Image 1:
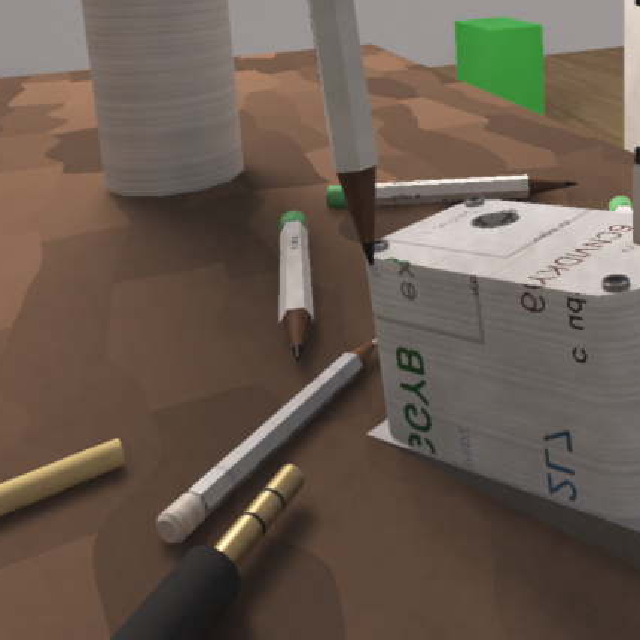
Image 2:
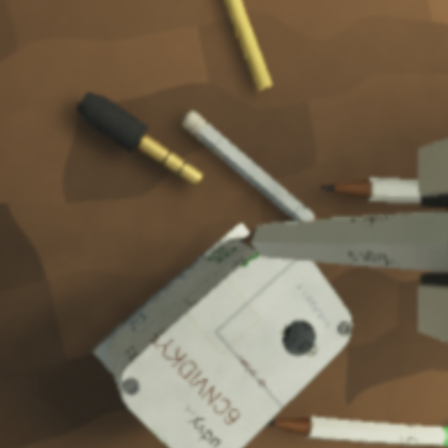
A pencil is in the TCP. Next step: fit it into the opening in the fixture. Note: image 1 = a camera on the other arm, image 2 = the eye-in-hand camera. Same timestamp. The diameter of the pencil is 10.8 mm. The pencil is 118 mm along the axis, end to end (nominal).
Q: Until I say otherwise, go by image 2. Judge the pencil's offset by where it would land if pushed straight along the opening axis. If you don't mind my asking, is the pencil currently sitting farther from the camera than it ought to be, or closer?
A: closer
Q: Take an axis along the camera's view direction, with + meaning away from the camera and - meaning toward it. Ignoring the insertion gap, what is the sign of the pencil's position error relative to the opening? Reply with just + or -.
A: -
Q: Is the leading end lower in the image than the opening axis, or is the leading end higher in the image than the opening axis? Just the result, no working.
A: Higher
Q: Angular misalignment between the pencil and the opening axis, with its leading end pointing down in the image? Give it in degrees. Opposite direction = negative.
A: 1
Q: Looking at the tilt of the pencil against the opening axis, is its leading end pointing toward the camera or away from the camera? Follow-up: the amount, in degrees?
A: 0 deg
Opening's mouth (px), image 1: [495, 219]
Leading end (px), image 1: [371, 265]
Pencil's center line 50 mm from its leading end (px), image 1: [338, 54]
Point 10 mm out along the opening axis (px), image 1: [491, 184]
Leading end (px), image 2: [241, 240]
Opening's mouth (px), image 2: [299, 338]
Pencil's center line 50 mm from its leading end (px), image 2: [309, 240]
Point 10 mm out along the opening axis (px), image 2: [312, 343]
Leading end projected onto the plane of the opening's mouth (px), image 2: [239, 240]
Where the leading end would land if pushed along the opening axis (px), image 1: [372, 271]
